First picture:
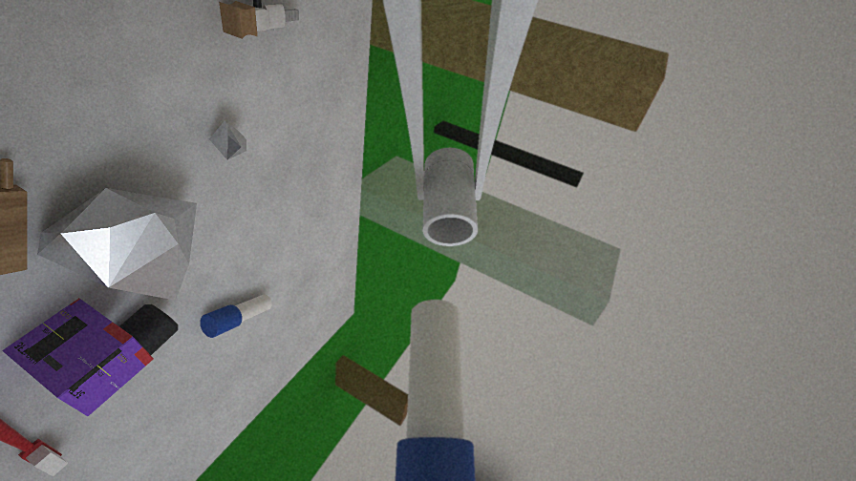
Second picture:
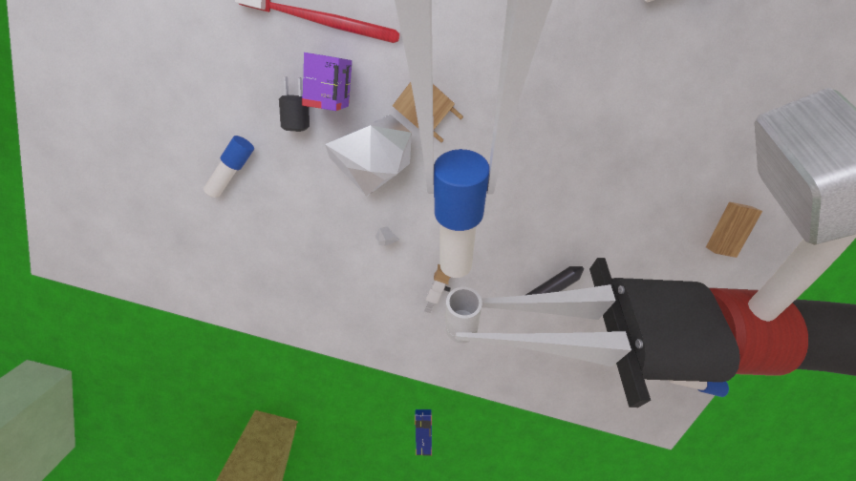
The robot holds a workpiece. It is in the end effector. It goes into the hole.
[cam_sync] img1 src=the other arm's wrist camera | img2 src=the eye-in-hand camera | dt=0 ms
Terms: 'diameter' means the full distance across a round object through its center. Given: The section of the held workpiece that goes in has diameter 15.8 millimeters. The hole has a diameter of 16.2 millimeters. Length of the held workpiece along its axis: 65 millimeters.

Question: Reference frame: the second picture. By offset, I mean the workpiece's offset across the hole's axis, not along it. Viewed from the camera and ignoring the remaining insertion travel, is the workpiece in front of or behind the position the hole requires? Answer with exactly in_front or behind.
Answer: behind
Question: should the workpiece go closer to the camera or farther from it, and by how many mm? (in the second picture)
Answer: closer to the camera, 5 mm
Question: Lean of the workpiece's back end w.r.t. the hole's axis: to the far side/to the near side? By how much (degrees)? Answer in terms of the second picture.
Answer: 0°
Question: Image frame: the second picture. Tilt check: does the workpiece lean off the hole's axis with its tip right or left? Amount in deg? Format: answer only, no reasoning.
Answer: 0°
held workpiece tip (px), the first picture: (435, 308)
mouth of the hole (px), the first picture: (450, 231)
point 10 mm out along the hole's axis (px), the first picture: (450, 254)
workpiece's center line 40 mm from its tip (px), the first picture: (435, 444)
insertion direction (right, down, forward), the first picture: [0.01, -0.83, 0.56]
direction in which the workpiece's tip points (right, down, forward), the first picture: [0.01, -0.83, 0.56]
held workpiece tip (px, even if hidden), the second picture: (455, 265)
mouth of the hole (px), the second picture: (464, 302)
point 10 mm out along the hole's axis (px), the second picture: (464, 292)
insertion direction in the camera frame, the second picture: [0.02, 0.62, 0.79]
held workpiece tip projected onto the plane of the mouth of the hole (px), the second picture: (454, 294)
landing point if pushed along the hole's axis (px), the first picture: (435, 239)
